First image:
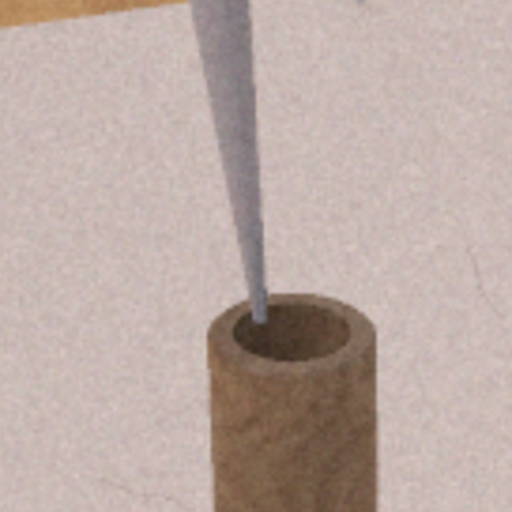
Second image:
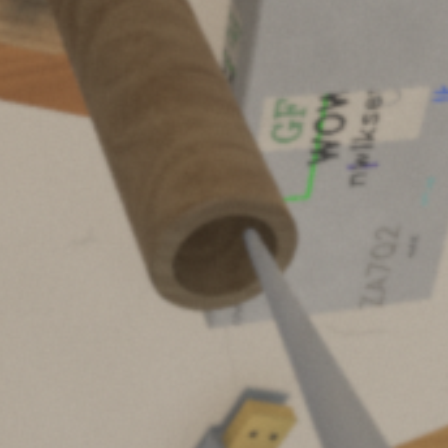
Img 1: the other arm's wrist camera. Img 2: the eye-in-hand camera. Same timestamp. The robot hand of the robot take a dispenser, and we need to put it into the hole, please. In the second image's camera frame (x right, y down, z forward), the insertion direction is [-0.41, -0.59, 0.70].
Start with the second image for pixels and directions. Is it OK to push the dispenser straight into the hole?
No. Swing the dispenser's rear end 5° further from the camera, pivoting on its leading end. Shift the dispenser 3.0 mm to the left and 1.7 mm further from the camera. Then push it straight in.
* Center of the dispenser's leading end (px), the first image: [260, 319]
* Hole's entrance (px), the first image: [292, 331]
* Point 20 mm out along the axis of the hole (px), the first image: [287, 132]
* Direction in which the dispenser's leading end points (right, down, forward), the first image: [0.02, 0.80, 0.60]
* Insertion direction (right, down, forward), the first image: [-0.07, 0.81, 0.58]
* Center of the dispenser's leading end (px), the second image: [249, 234]
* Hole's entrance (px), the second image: [225, 256]
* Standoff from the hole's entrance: 0.2 mm
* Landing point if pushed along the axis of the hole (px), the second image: [249, 233]
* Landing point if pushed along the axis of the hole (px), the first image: [260, 321]

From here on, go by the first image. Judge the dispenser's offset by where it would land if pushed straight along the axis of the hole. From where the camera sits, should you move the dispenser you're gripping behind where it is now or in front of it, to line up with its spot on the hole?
In front

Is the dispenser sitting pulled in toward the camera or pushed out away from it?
Pushed out away from the camera, 2.0 mm.
